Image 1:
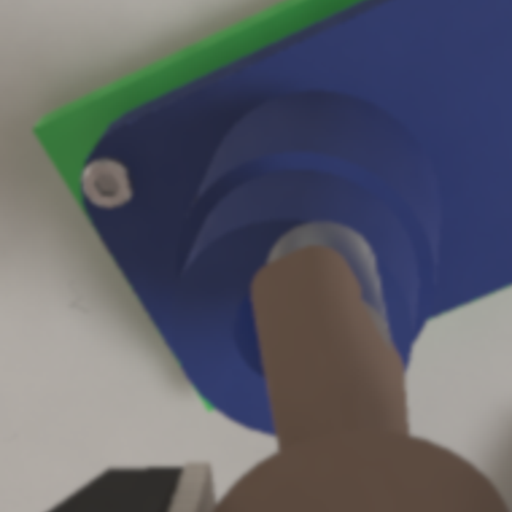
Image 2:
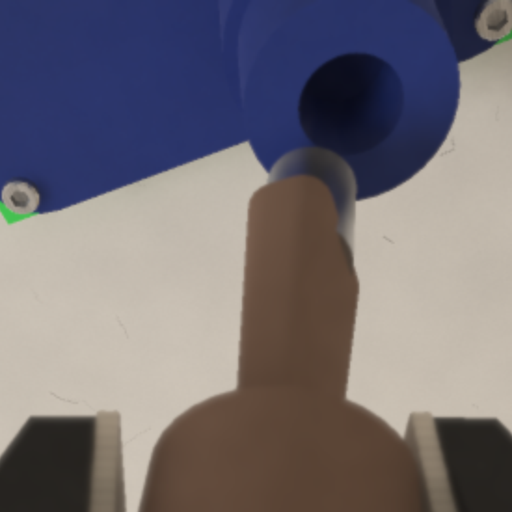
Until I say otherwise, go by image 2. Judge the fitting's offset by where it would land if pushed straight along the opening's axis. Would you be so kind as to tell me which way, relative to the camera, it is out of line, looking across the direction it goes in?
Away from the camera
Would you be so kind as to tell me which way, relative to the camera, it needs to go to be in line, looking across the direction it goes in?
Toward the camera
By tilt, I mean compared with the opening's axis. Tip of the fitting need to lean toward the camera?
Yes
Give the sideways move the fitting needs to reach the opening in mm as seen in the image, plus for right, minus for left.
+6.7 mm
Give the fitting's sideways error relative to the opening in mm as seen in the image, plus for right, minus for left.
-6.7 mm
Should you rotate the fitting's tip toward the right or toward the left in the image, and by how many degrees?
Toward the left, 7.3°
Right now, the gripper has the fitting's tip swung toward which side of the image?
Right
